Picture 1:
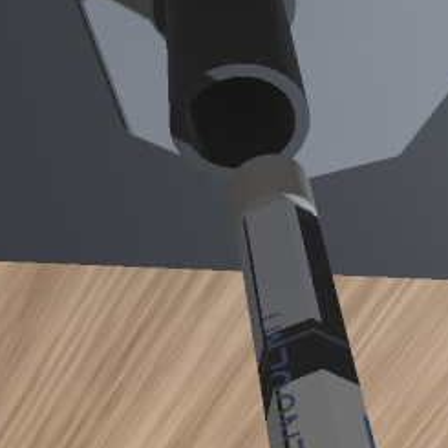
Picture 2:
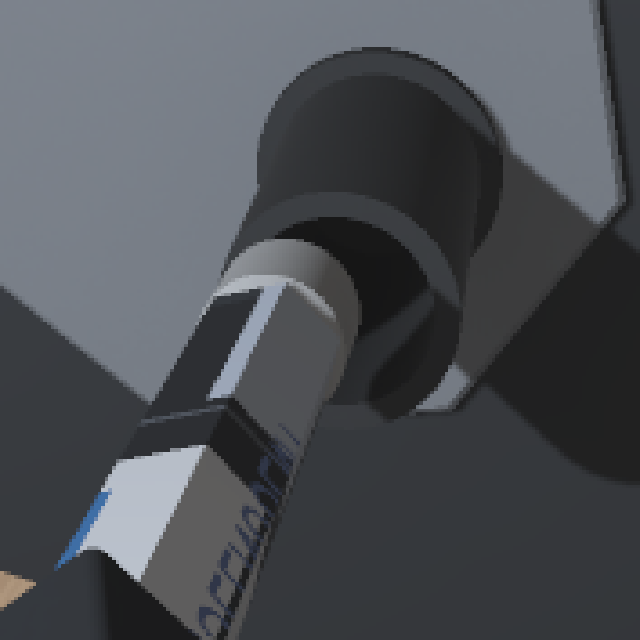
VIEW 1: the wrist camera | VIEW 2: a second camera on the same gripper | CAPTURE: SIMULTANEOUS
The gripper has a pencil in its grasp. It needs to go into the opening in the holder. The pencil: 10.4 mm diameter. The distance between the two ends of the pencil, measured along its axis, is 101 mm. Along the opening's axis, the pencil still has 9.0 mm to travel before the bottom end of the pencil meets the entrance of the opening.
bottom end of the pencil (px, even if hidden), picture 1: (267,181)
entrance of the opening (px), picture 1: (240,123)
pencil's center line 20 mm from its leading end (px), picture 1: (289,285)
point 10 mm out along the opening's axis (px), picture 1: (246,165)
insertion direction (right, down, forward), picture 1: [-0.23, -0.54, 0.81]
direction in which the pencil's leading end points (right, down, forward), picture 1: [-0.25, -0.56, 0.79]
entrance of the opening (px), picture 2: (337,311)
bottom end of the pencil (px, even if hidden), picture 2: (290,304)
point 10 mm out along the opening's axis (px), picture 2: (323,361)
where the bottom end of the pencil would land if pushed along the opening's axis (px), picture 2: (305,262)
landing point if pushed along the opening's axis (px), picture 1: (261,143)
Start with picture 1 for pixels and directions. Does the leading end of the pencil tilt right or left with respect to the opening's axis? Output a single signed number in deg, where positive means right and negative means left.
-2
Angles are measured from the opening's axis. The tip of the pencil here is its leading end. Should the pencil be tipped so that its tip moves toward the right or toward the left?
Its tip should move toward the right.
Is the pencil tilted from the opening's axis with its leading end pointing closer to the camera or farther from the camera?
closer
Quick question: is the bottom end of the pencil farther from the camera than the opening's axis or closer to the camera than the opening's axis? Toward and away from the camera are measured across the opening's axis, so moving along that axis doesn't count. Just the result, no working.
farther
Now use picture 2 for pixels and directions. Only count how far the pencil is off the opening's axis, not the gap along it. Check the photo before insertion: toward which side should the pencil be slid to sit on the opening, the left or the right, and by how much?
The right, 3.5 mm
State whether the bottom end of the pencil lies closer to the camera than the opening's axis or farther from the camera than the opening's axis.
closer
